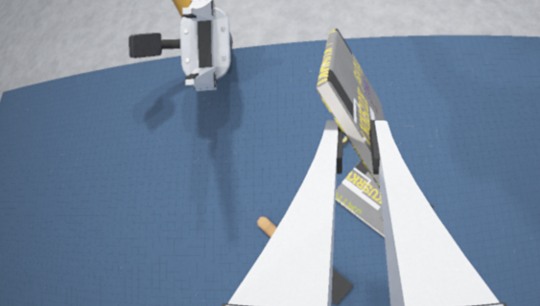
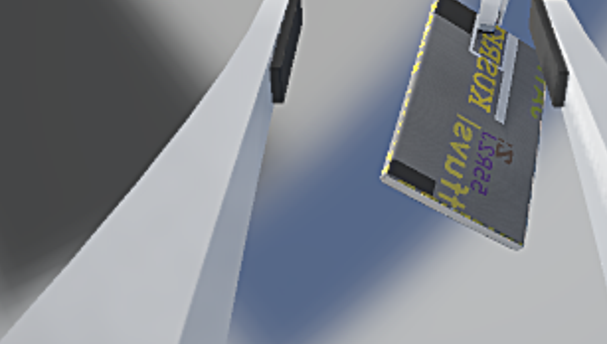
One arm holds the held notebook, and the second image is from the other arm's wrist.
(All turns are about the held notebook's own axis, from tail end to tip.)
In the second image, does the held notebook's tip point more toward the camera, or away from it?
toward
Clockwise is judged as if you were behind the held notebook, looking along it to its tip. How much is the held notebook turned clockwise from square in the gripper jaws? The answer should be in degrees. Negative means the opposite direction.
-30
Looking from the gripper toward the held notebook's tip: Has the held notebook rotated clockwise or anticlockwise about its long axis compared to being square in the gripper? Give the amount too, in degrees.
30° anticlockwise
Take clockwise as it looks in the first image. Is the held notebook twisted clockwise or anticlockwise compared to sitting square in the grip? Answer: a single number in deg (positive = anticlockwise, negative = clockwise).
+30
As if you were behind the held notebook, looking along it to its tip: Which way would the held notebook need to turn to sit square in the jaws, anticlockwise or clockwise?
clockwise
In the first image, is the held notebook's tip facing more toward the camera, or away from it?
away
